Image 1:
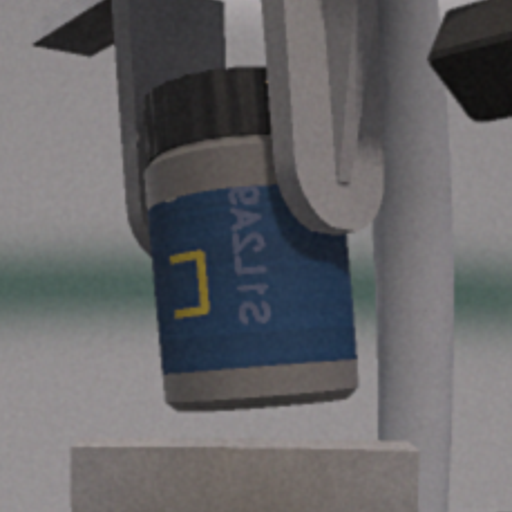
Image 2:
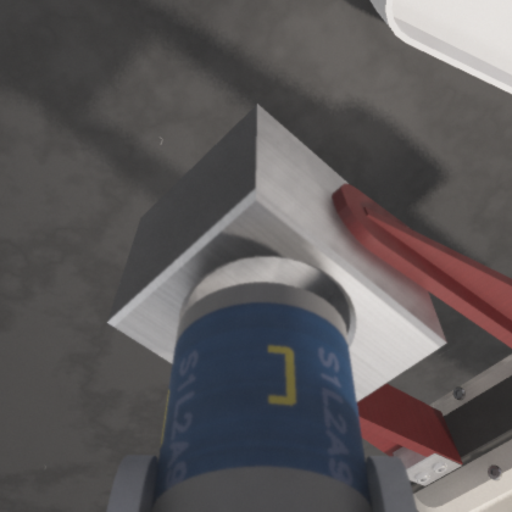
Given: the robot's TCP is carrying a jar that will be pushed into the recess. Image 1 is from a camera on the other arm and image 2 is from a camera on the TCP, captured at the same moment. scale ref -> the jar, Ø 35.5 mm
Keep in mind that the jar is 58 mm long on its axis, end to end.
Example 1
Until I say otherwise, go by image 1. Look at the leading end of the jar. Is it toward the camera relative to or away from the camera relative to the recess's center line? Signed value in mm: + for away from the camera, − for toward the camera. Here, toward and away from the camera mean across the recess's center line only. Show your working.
Image 1: leading end at (262, 403), recess at (247, 439)
Image 2: leading end at (261, 332), recess at (267, 327)
Let g be the gap along the axis, d the offset away from image 1's camera, and s the offset to the right in image 1
s ≈ 2.7 mm
In image 1 it looks 6.6 mm out along the axis: 1.0 g - 0.01 d = 6.6
In image 2 it looks -1.2 mm across the axis (right is positive): -0.71 d + 0.71 s = -1.2
Solving: g = 6.6 mm, d = 4.4 mm
Final answer: 4.4

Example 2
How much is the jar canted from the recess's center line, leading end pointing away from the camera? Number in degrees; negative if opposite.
5

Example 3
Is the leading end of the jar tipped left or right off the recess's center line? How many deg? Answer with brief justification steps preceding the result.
Leading end at (262, 403)
50 mm back along its center line: (238, 134)
If it were straight, that would be at (263, 140)
The difference has a component of 24.9 px left
At about 5.45 px/mm, that's 24.9 / 5.45 = 4.6 mm
Its rear end leans asin(4.6 / 50) = 5° that way, so its leading end points right
Final answer: right, 5°

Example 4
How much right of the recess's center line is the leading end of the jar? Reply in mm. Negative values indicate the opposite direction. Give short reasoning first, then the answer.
Leading end at (262, 403), recess at (247, 439)
Gap along the axis ≈ 6.6 mm
Pushed straight in, it lands at (262, 440)
Its miss has a component of 14.8 px right
Scale that way ≈ 5.56 px/mm
Offset = 14.8 / 5.56 = 2.7 mm
Final answer: 2.7
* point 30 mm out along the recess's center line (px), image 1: (248, 272)
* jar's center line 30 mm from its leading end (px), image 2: (261, 478)
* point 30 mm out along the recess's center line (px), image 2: (268, 448)
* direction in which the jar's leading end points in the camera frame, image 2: [0.00, -0.59, 0.81]
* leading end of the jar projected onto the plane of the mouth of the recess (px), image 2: (261, 310)

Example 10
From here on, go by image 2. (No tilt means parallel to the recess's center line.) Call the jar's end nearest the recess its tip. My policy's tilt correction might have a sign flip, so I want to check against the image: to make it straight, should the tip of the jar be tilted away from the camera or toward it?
The tip should be tilted away from the camera.

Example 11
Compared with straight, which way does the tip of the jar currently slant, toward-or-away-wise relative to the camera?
Toward the camera
